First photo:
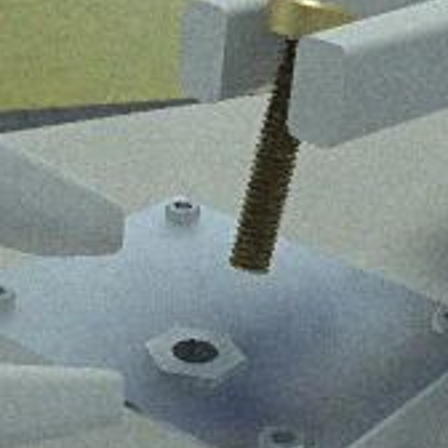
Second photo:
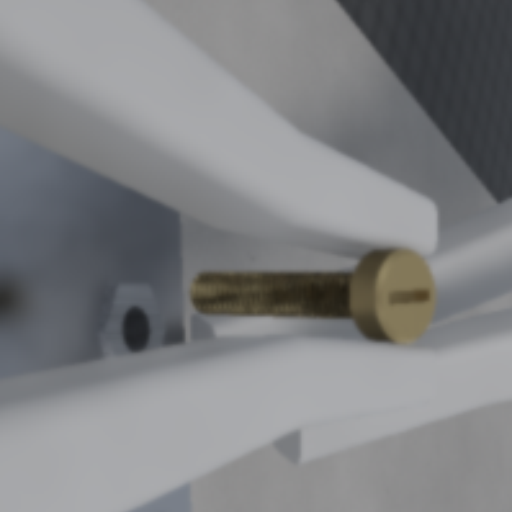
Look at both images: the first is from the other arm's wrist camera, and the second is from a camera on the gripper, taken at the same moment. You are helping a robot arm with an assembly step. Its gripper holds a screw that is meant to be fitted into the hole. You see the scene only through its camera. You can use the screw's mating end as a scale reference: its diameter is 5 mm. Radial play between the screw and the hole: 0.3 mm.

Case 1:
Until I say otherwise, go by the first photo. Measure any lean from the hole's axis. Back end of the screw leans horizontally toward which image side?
Right
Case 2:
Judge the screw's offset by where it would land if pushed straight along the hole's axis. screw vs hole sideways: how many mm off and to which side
5.1 mm, right
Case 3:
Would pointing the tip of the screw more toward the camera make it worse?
Yes
